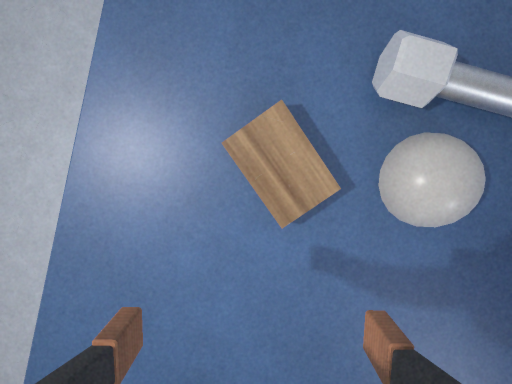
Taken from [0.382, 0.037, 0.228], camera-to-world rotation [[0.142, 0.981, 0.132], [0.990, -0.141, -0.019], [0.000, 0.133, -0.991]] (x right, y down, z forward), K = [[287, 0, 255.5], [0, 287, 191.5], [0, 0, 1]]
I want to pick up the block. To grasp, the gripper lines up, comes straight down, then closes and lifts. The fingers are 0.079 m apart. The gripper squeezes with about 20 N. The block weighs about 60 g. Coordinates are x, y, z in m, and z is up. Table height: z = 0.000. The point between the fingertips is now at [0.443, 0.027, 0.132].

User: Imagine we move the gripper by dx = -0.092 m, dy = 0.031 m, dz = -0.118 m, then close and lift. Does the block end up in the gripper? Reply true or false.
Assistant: false

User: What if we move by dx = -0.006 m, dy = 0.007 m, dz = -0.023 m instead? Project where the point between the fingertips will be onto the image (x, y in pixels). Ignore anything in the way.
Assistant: [267, 282]

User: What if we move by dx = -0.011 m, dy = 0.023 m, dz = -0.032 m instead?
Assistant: [298, 258]

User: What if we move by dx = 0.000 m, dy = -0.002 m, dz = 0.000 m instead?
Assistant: [247, 328]

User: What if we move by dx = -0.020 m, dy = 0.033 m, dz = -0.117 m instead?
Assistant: [294, 204]

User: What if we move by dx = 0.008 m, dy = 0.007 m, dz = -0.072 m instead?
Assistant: [267, 268]

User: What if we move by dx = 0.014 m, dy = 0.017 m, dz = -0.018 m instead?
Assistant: [297, 328]

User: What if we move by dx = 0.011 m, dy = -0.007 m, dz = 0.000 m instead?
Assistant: [238, 359]
